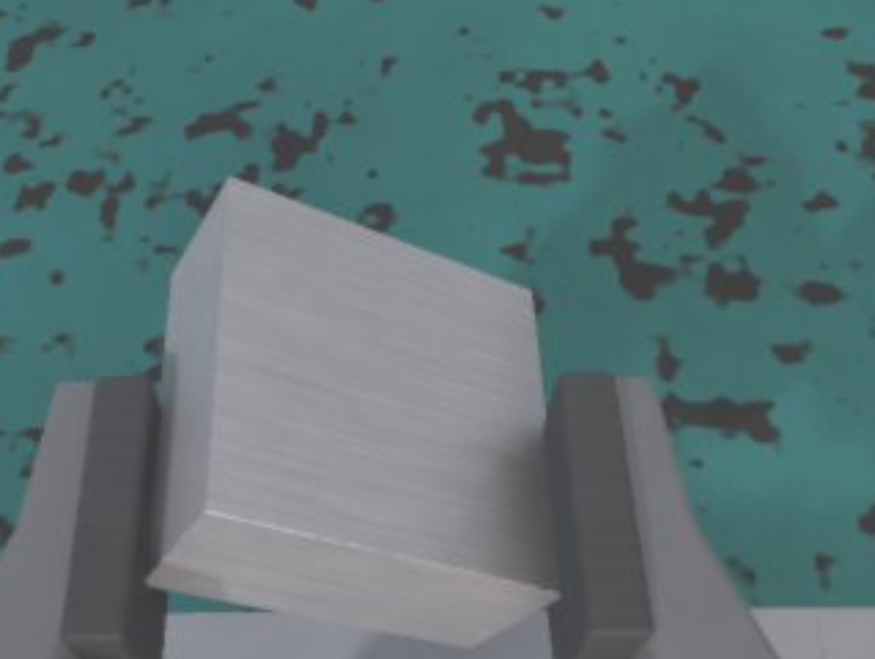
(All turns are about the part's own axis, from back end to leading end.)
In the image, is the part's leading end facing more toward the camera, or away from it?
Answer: Away
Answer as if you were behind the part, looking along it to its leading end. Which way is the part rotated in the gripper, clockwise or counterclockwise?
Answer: Clockwise
